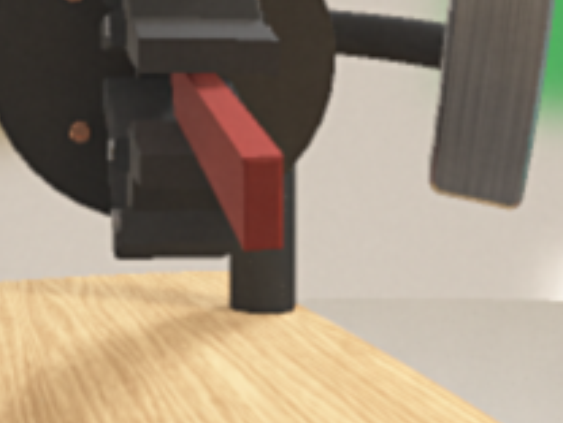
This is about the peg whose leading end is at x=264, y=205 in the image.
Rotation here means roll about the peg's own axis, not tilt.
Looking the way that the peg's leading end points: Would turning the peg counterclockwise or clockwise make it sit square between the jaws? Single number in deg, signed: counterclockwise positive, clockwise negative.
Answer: 4
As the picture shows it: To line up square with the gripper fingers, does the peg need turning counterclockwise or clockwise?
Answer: clockwise
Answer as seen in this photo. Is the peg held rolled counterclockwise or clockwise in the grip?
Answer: counterclockwise
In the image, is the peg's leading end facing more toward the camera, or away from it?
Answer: toward
